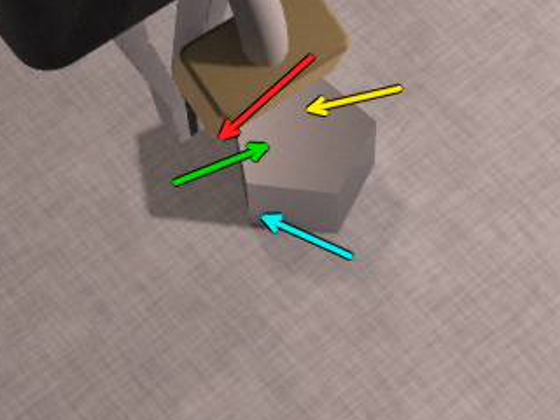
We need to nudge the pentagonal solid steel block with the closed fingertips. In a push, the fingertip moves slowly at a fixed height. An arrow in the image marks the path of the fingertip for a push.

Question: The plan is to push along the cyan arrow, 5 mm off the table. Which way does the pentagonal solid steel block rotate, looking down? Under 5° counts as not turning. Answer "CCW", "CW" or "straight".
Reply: CW
